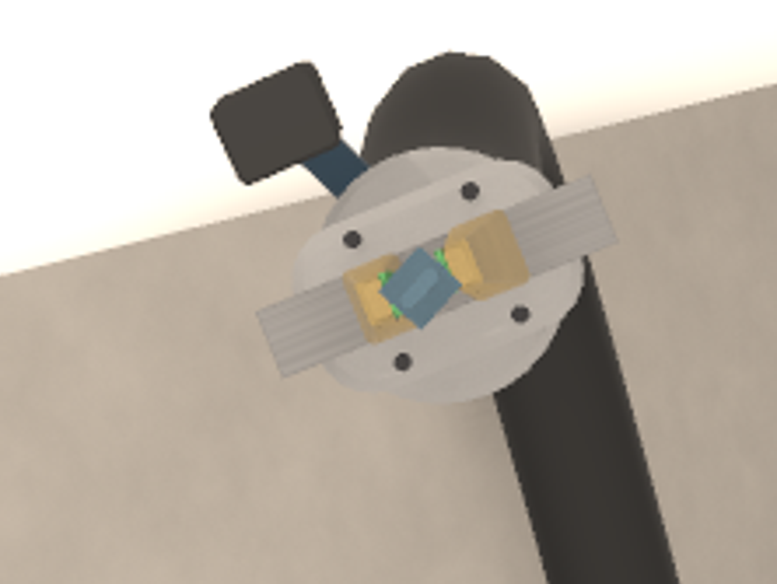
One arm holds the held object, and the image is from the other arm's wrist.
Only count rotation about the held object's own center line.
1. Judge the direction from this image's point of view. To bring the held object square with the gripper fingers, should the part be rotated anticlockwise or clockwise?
clockwise
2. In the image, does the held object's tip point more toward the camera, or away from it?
toward
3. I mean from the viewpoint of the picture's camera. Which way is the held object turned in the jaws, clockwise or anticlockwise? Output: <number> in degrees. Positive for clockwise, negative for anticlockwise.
-26.0
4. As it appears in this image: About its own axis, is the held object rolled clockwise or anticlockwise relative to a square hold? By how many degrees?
anticlockwise, 26.0°
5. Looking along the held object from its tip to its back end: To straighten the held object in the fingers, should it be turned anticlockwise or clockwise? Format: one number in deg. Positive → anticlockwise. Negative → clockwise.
-26.0
